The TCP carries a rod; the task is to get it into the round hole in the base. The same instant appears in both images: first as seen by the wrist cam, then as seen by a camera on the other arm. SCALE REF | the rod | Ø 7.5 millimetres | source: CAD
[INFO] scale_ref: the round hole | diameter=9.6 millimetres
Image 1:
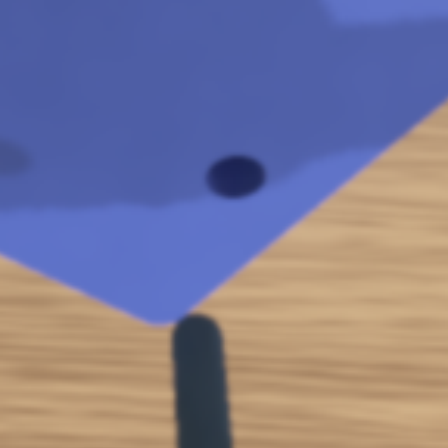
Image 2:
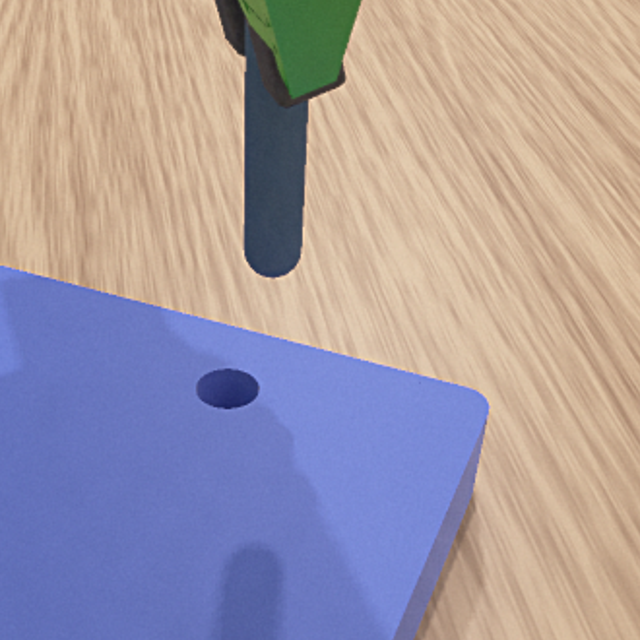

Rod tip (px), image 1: [195, 318]
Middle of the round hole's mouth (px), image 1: [235, 177]
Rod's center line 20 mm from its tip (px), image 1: [204, 438]
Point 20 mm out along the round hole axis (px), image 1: [247, 275]
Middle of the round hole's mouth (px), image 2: [227, 388]
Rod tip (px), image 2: [272, 272]
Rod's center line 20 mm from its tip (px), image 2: [275, 129]
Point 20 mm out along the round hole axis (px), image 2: [227, 274]
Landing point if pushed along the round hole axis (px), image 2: [268, 415]
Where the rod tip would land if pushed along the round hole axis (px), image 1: [186, 197]

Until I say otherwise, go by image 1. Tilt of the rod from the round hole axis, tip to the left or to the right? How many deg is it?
0°

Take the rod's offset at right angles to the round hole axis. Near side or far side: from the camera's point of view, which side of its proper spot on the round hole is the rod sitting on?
Far side

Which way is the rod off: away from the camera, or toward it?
away

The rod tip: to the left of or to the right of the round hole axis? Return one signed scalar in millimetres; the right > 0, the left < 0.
-8.0
